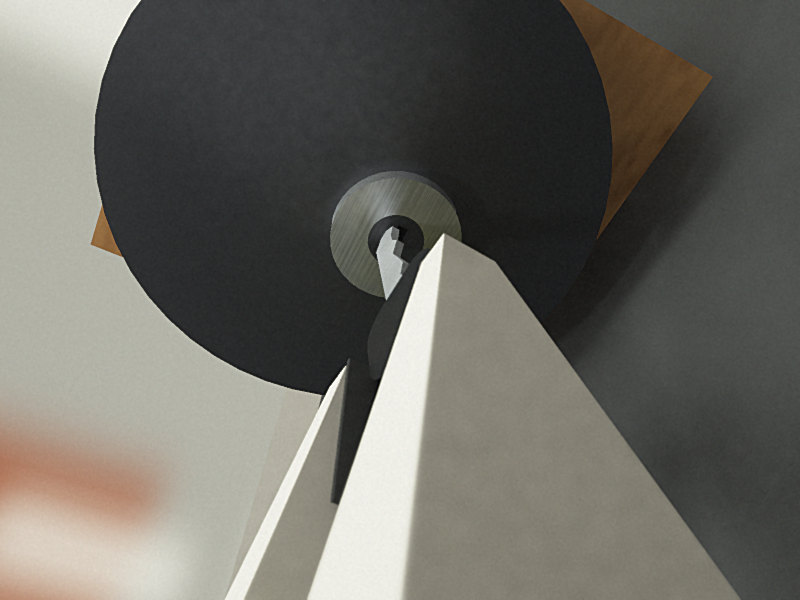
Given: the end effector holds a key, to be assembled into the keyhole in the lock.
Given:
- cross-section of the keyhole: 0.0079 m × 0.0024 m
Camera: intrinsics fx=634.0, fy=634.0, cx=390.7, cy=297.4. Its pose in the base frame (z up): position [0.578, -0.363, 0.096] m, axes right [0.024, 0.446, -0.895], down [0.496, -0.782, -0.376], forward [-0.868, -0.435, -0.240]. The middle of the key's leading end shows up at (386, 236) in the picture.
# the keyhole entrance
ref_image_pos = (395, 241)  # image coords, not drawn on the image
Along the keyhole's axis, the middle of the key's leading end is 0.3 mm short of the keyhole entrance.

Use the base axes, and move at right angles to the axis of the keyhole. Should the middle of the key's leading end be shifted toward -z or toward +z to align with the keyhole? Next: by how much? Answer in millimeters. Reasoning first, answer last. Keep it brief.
Move to the right ≈ 2.1 mm, along [0.00, 0.49, -0.87]
Move further from the camera ≈ 1.4 mm, along [0.00, -0.87, -0.49]
z: 2.1 × -0.87 + 1.4 × -0.49 = -2.5 mm
Answer: -z, 2.5 mm
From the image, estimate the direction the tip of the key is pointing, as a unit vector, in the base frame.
[-0.99, -0.12, 0.01]
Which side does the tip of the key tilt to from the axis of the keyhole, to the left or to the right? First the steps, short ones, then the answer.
Tip at (386, 236)
30 mm back along its center line: (399, 286)
If it were straight, that would be at (389, 301)
The difference has a component of 11.0 px to the right
At about 5.23 px/mm, that's 11.0 / 5.23 = 2.1 mm
Its tail end leans asin(2.1 / 30) = 4° that way, so its tip points to the left
Answer: Left
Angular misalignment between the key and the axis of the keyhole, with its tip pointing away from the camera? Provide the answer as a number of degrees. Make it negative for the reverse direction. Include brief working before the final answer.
Tip at (386, 236)
30 mm back along its center line: (399, 286)
If it were straight, that would be at (389, 301)
The difference has a component of 13.6 px nearer to the camera
At about 4.55 px/mm, that's 13.6 / 4.55 = 3.0 mm
Its tail end leans asin(3.0 / 30) = 6° that way, so its tip points further from the camera
Answer: +6
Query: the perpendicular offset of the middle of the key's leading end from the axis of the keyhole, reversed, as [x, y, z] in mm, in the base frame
[0.0, -0.2, -2.5]
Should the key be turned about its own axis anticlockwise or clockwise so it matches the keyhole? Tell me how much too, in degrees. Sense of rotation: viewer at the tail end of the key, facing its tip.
Anticlockwise, 5°
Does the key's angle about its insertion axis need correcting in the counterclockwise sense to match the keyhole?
Yes.
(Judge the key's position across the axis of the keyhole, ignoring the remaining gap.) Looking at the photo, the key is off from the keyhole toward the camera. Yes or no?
Yes
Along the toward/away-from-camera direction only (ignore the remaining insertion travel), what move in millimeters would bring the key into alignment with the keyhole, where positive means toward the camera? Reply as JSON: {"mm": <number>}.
{"mm": -1.4}
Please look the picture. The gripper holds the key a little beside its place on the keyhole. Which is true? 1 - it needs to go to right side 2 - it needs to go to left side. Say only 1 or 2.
1
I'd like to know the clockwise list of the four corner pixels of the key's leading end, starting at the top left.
(385, 231), (392, 234), (387, 242), (381, 239)
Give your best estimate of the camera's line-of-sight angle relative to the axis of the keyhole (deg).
25°
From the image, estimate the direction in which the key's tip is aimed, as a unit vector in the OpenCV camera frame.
[-0.09, -0.40, 0.91]
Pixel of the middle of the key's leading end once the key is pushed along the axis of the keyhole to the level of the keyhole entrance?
(386, 236)
